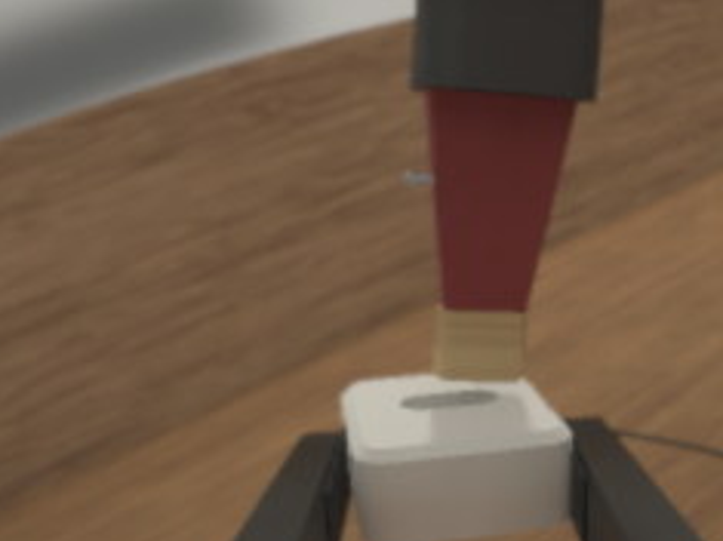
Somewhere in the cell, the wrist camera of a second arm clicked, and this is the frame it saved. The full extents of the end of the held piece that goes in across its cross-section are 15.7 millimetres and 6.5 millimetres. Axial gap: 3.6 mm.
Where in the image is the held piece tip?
(477, 377)
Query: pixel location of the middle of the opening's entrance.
(449, 399)
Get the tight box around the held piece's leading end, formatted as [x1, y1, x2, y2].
[434, 371, 520, 382]
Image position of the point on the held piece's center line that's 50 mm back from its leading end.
(501, 82)
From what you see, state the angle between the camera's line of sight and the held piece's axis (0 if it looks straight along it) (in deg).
75°
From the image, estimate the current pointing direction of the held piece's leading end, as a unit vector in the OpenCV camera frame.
[-0.07, 0.96, 0.25]
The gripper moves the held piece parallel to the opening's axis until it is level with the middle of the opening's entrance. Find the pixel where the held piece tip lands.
(478, 396)
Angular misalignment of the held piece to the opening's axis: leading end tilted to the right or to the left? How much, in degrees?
Left, 7°
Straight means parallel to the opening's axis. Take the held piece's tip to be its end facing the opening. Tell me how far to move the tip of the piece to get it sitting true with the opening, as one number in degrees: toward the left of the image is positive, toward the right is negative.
-7°
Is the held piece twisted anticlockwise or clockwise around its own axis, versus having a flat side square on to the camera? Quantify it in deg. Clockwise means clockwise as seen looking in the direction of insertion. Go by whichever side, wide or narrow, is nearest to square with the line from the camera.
Anticlockwise, 13°
